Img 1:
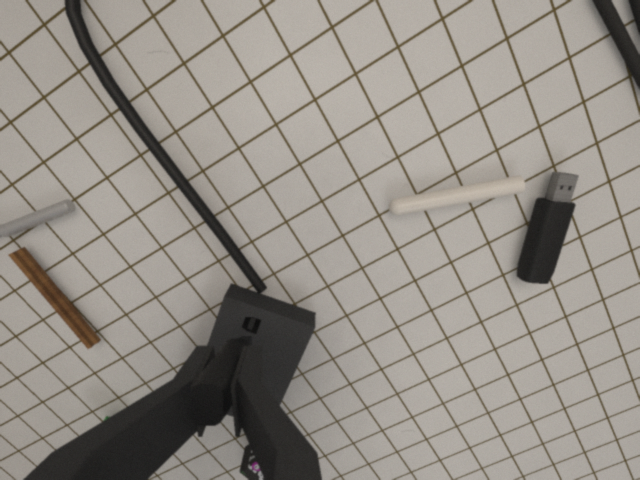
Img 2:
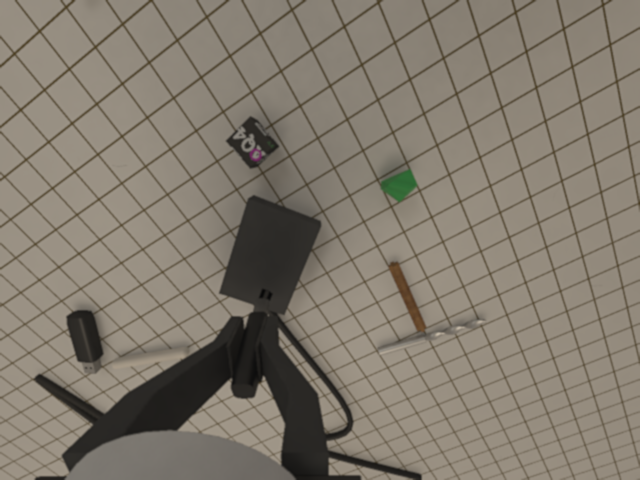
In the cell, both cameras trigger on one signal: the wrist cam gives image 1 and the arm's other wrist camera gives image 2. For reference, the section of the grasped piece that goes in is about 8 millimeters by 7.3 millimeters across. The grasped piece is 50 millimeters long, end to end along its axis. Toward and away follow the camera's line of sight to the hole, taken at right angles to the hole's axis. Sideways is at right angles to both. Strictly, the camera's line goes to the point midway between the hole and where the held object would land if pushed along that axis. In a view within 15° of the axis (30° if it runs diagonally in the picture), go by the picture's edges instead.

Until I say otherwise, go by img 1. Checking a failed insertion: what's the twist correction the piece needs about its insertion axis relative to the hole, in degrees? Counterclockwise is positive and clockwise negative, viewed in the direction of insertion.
-22°
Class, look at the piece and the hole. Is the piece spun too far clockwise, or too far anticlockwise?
anticlockwise
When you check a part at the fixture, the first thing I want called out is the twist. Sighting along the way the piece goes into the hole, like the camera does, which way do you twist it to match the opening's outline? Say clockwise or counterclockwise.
clockwise
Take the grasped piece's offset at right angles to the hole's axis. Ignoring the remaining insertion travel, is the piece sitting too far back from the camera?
Yes.
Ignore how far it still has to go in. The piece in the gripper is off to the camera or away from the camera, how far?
Away from the camera, 2.7 mm.
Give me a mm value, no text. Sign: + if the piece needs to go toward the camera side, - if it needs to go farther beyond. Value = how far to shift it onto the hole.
2.7
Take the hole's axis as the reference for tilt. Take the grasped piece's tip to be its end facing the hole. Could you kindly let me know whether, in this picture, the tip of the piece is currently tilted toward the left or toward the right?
The tip is tilted toward the right.
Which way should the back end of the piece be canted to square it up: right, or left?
It should be canted right.
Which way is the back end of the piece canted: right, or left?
It's canted left.
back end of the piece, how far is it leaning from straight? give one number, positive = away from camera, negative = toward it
-15°
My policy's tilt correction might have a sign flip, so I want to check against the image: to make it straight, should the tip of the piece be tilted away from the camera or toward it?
The tip should be tilted toward the camera.
